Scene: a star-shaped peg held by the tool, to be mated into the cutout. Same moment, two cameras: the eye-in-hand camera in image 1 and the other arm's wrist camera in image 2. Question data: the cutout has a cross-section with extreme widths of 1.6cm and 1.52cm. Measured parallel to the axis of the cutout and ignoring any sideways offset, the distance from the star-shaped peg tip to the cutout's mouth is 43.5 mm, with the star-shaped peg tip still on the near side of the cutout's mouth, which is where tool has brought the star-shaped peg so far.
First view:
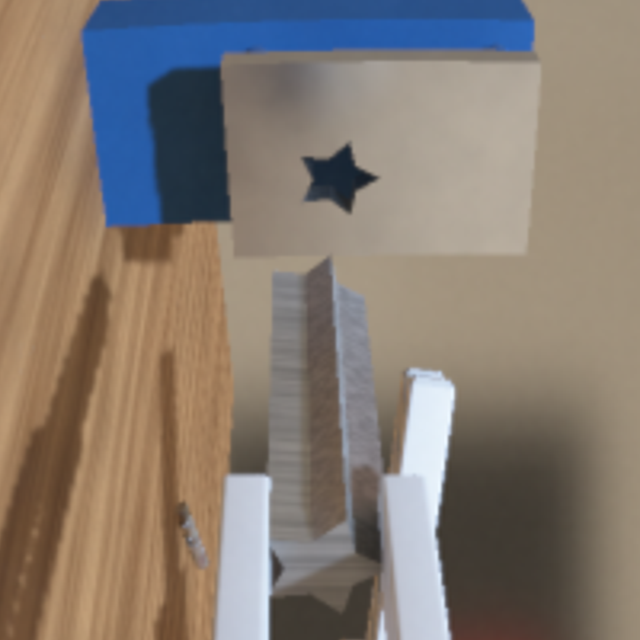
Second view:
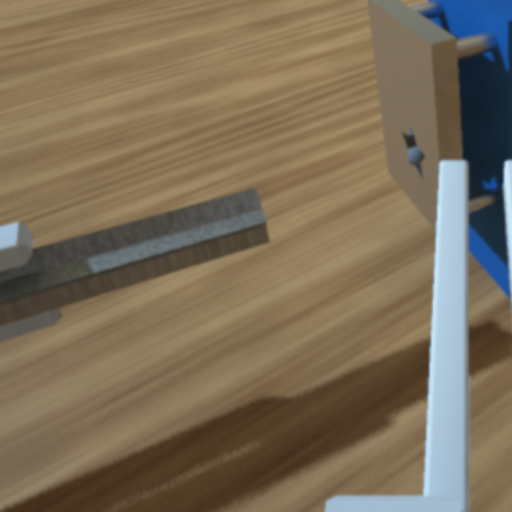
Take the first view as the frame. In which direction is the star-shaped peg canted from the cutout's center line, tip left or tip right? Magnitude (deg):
1° left

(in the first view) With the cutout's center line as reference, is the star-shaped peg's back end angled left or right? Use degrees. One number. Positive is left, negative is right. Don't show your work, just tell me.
-1

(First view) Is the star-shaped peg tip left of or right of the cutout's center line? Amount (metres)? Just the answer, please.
0.0042 m left
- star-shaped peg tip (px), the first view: (314, 296)
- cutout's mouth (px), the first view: (336, 179)
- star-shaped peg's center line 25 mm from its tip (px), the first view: (317, 388)
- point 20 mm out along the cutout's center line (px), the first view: (338, 227)
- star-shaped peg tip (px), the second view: (261, 212)
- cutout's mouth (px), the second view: (413, 151)
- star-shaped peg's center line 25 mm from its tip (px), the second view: (157, 242)
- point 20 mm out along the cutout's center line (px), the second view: (346, 172)
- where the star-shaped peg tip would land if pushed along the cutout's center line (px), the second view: (414, 163)
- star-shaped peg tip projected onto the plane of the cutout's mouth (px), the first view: (314, 178)
